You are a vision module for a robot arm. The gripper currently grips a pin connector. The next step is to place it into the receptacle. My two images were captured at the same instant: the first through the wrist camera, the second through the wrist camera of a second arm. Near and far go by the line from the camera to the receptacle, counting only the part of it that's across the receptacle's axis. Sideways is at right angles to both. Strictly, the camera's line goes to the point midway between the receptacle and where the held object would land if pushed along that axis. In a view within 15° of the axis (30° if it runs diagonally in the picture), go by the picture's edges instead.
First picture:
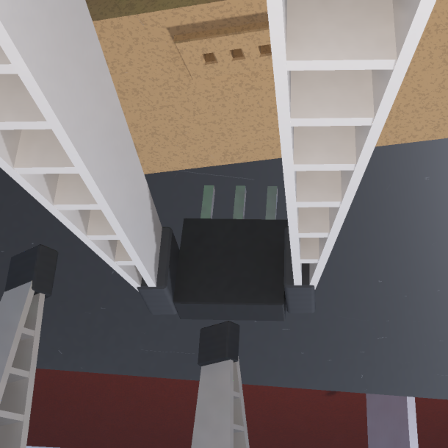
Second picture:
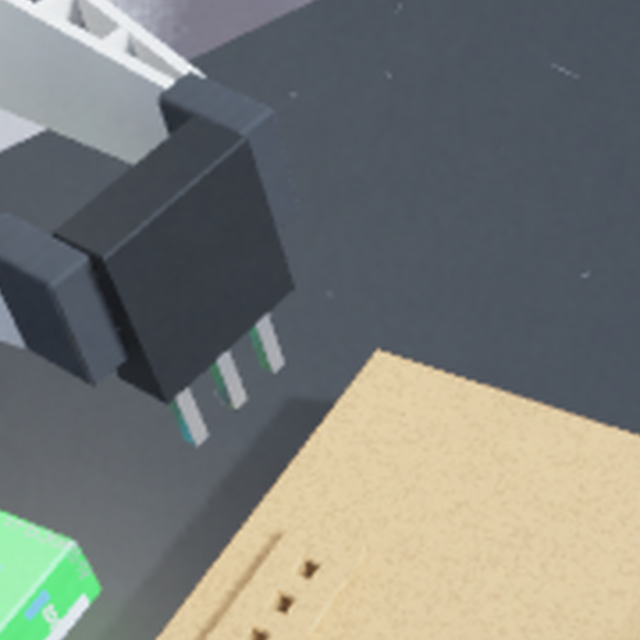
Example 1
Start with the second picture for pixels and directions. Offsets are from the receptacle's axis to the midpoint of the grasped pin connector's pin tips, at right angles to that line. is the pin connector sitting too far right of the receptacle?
yes
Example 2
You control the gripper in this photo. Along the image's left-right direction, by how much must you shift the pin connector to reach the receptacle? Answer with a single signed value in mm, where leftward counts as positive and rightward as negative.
+3.3 mm
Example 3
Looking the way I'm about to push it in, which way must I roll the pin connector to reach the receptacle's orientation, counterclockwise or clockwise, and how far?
Counterclockwise, 10°.
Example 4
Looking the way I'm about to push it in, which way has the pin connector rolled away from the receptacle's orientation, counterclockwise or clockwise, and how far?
Clockwise, 10°.
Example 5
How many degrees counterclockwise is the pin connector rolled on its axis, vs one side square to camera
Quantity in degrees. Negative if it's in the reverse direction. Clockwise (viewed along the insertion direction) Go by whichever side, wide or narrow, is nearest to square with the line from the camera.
32
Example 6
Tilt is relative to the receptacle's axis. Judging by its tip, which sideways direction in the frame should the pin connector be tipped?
Left
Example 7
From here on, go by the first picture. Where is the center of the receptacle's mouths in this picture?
(236, 54)
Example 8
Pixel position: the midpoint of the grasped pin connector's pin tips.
(241, 188)
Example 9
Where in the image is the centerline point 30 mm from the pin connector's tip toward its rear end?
(231, 294)
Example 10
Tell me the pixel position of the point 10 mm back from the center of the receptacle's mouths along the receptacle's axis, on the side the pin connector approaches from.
(235, 82)
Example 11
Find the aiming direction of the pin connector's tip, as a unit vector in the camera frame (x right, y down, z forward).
[0.02, -0.88, 0.47]
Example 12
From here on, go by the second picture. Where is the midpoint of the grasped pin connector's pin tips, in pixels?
(235, 401)
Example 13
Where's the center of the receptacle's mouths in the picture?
(281, 602)
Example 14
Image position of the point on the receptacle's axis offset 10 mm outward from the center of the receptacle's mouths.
(267, 562)
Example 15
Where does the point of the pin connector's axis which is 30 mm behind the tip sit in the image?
(163, 217)
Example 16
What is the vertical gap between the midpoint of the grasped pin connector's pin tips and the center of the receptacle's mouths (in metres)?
0.0430 m
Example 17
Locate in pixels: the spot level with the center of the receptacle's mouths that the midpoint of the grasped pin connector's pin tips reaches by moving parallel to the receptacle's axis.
(300, 596)
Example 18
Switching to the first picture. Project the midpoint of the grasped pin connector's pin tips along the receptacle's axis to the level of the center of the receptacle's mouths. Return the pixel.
(247, 59)
